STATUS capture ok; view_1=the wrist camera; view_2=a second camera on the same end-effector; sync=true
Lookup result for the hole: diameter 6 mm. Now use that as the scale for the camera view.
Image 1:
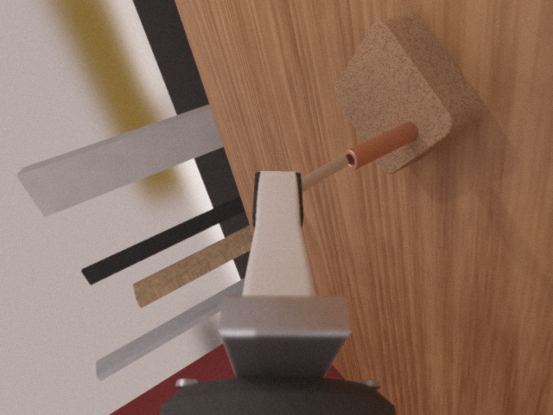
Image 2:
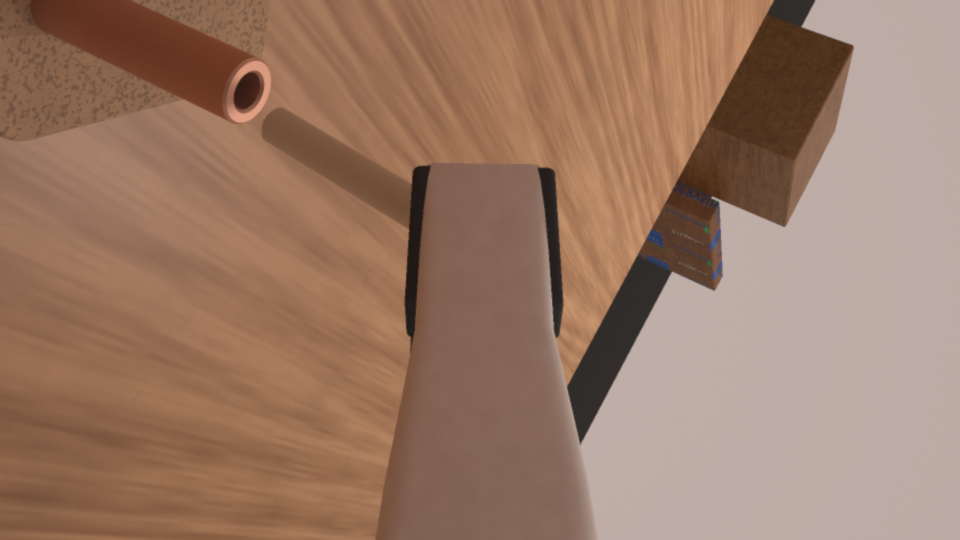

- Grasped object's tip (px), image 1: x=344, y=160
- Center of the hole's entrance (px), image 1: x=350, y=160
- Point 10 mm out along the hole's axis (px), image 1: x=333, y=168
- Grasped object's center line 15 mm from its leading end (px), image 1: x=321, y=173
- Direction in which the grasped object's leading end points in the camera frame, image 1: [0.79, -0.47, 0.40]
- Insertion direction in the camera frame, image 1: [0.84, -0.42, 0.34]
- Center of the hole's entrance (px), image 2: x=249, y=92
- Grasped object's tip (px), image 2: x=272, y=123
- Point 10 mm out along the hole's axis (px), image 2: x=300, y=116
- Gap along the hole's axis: 4.8 mm
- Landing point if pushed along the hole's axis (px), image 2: x=248, y=111
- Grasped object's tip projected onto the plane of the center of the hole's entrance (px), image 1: x=352, y=156

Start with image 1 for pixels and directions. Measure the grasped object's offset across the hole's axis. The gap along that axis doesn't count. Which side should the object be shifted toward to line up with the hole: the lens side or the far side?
the far side

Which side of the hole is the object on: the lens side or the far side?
the lens side

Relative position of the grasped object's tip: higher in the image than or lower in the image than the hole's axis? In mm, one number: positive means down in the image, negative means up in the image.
-1.1

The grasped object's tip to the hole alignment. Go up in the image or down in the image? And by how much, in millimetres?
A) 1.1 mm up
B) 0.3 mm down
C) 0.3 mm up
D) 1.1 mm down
D

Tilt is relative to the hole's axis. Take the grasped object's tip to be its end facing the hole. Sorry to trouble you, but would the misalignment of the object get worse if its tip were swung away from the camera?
Yes

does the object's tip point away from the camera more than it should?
yes

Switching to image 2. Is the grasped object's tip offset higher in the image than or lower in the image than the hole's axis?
Lower

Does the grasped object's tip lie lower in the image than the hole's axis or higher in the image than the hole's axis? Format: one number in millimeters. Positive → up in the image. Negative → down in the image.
-2.7
